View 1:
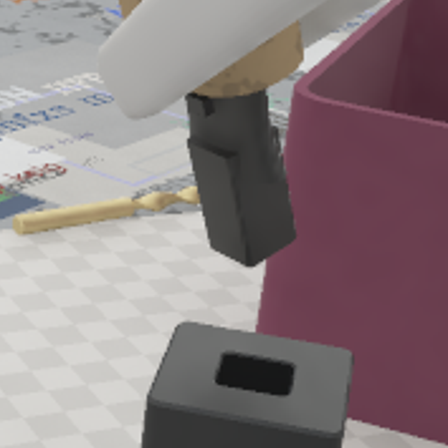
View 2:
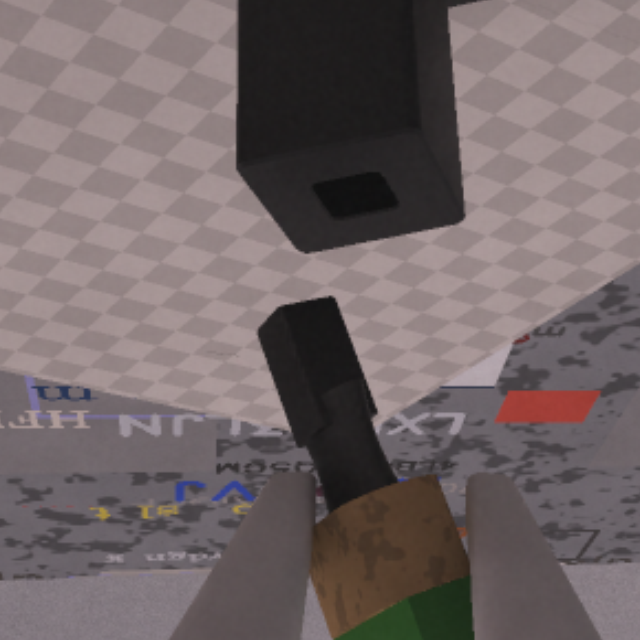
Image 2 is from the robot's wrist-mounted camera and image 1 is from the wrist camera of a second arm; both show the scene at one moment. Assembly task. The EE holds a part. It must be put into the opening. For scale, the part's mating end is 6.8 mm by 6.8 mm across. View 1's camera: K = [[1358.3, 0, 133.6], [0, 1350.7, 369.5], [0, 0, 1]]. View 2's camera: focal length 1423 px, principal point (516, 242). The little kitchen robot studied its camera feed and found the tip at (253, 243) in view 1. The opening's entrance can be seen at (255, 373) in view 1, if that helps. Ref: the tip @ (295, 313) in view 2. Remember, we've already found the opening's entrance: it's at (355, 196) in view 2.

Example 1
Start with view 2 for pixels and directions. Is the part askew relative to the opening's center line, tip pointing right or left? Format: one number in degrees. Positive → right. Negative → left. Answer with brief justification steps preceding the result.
Tip at (295, 313)
30 mm back along its center line: (395, 588)
If it were straight, that would be at (299, 597)
The difference has a component of 96.6 px right
At about 10.52 px/mm, that's 96.6 / 10.52 = 9.2 mm
Its rear end leans asin(9.2 / 30) = 18° that way, so its tip points left
So: -18
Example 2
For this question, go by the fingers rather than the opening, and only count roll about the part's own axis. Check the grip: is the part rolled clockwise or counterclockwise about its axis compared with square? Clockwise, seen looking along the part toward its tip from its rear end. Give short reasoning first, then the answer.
Across its tip, its midline runs from (265, 319) to (323, 307)
Square in the fingers, that would run from (263, 324) to (326, 302)
So it's rolled about 26° clockwise
So: clockwise
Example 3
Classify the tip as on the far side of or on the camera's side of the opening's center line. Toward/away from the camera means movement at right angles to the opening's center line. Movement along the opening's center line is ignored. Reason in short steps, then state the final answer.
View 2: tip at (295, 313), opening at (355, 196)
View 1: tip at (253, 243), opening at (255, 373)
Let g be the gap along the axis, d the offset away from view 2's camera, and s the offset to the right in view 2
s ≈ -6.6 mm
In view 2 it looks 11.8 mm out along the axis: 0.85 g + 0.53 d + 0.01 s = 11.8
In view 1 it looks -2.3 mm across the axis (right is positive): -0.93 d - 0.37 s = -2.3
Solving: g = 10.8 mm, d = 5.1 mm
So: far side
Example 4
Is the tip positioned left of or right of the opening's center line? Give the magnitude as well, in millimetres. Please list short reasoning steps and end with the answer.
Tip at (295, 313), opening at (355, 196)
Gap along the axis ≈ 10.9 mm
Pushed straight in, it lands at (293, 223)
Its miss has a component of 62.6 px left
Scale that way ≈ 9.47 px/mm
Offset = 62.6 / 9.47 = 6.6 mm
So: left, 6.6 mm
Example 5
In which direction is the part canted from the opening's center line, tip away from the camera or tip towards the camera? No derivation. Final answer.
towards
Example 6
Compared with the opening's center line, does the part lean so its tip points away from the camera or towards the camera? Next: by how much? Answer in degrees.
towards, 11 degrees
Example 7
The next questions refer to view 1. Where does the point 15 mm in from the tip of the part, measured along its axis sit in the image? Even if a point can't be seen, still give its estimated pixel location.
(228, 118)
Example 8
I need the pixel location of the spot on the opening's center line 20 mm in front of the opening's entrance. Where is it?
(284, 191)
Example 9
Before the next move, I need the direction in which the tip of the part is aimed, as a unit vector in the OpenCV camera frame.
[0.22, 0.76, 0.61]
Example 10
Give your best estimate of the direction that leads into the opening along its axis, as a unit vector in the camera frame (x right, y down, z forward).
[-0.10, 0.88, 0.47]
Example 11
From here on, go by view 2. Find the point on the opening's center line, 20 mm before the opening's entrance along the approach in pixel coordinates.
(362, 368)
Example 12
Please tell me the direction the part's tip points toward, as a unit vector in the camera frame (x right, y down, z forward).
[-0.37, -0.89, 0.27]
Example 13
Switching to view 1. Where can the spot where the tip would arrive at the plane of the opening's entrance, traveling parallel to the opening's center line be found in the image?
(239, 336)
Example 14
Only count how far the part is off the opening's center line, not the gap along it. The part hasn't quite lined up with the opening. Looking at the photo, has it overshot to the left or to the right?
It has overshot to the left.
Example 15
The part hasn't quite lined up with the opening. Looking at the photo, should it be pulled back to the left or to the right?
It should be pulled back to the right.
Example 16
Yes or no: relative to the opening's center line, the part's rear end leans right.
no
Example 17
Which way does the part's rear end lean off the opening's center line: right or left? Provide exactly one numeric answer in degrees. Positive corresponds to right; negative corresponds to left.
-16
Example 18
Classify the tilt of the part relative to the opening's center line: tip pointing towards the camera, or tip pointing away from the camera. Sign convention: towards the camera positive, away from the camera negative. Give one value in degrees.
-13
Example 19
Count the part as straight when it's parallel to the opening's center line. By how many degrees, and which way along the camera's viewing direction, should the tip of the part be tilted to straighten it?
13° toward the camera
